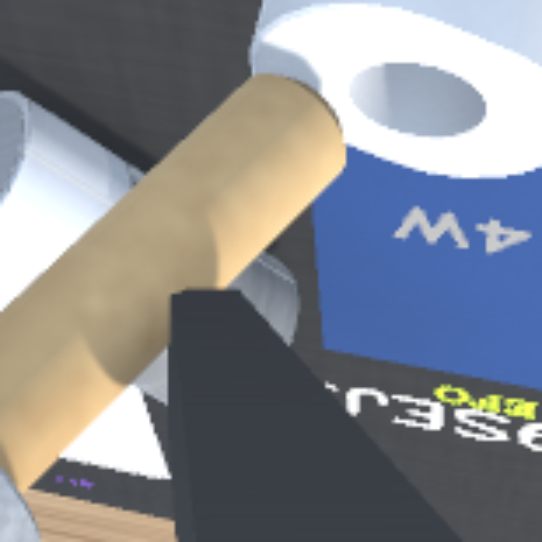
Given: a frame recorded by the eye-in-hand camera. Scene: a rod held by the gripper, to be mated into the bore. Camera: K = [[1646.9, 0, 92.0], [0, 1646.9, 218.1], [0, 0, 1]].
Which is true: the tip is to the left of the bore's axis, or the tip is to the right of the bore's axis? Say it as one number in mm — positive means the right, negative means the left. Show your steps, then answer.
Tip at [306, 113], bore at [417, 101]
Gap along the axis ≈ 2.0 mm
Pushed straight in, it lands at [311, 95]
Its miss has a component of 104.5 px to the left
Scale that way ≈ 11.06 px/mm
Offset = 104.5 / 11.06 = 9.4 mm
=> -9.4
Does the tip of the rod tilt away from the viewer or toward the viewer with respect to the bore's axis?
Away
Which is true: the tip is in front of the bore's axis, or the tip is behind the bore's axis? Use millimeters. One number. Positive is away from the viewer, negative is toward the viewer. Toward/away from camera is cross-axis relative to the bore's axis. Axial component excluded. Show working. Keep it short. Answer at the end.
Tip at [306, 113], bore at [417, 101]
Gap along the axis ≈ 2.0 mm
Pushed straight in, it lands at [311, 95]
Its miss has a component of 17.0 px away from the viewer
Scale that way ≈ 5.66 px/mm
Offset = 17.0 / 5.66 = 3.0 mm
=> +3.0
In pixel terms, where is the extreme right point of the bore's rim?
[485, 115]
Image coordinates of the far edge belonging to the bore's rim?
[407, 134]
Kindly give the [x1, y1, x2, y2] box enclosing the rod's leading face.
[271, 78, 341, 148]
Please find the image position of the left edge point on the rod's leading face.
[272, 90]
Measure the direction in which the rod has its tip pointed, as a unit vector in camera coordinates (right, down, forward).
[0.67, -0.62, 0.41]
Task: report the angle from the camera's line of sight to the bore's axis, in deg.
59°
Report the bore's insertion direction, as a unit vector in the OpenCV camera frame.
[0.26, -0.87, 0.42]
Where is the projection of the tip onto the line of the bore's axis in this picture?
[413, 119]
